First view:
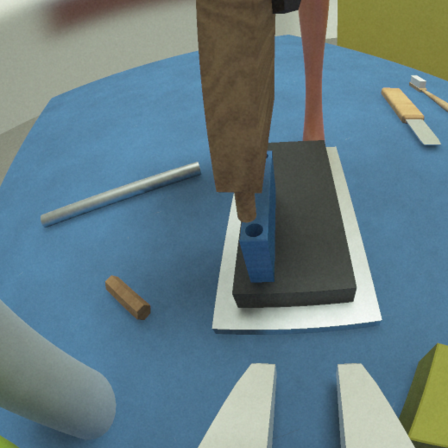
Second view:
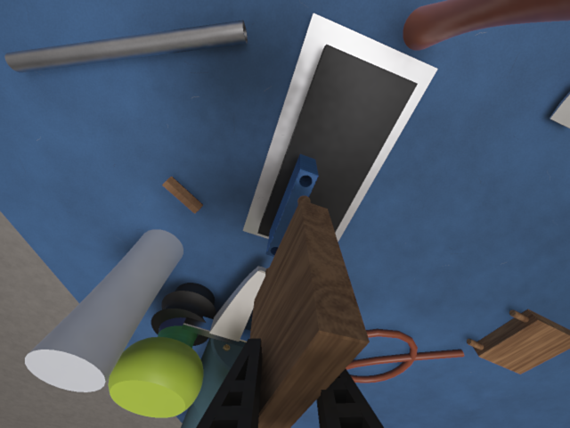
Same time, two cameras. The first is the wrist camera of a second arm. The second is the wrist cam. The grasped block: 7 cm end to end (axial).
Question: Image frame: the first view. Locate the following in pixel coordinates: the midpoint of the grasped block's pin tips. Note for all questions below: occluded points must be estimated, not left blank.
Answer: [254, 172]

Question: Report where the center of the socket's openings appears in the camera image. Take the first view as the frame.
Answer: [258, 187]

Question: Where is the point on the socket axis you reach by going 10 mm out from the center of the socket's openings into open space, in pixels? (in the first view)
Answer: [255, 166]

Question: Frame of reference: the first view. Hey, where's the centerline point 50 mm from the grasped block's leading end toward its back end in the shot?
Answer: [249, 27]

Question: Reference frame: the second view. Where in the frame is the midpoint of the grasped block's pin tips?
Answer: [285, 238]

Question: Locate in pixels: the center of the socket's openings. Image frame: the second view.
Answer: [289, 219]

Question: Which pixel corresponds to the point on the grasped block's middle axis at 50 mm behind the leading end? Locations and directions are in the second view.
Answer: [288, 331]

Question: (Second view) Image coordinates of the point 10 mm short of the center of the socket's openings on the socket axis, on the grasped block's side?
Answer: [288, 229]

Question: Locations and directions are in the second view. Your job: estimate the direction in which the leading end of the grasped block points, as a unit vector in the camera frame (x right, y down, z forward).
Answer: [-0.01, -0.52, 0.86]

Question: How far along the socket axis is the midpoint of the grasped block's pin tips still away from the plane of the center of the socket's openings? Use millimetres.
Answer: 11.0 mm

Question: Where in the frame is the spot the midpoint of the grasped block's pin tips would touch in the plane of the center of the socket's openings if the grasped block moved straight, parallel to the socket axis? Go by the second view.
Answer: [286, 226]

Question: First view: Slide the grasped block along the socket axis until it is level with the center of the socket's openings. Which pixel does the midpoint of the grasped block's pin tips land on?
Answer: [257, 195]

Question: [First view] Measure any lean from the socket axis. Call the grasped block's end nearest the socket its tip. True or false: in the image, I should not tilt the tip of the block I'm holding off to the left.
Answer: True

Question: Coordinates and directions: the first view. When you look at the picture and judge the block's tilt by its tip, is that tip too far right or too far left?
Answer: The tip is too far left.

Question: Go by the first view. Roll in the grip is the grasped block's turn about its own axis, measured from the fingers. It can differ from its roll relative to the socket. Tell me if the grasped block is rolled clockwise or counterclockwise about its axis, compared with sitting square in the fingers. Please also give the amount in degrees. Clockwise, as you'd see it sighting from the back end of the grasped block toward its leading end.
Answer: clockwise, 21.7°

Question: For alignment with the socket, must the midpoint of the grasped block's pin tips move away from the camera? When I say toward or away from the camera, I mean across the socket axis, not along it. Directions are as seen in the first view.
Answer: yes

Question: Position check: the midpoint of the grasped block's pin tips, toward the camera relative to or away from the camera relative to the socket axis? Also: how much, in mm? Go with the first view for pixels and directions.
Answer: toward, 4.8 mm
